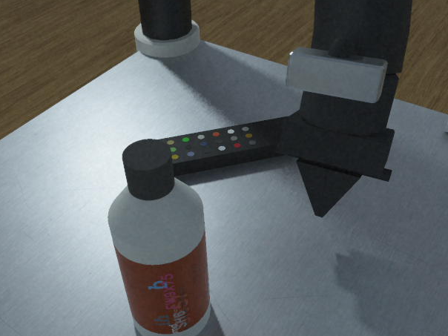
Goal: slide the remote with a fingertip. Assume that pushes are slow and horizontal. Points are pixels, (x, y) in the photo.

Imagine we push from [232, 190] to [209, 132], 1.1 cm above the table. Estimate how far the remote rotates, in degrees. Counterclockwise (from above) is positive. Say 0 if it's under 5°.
-36
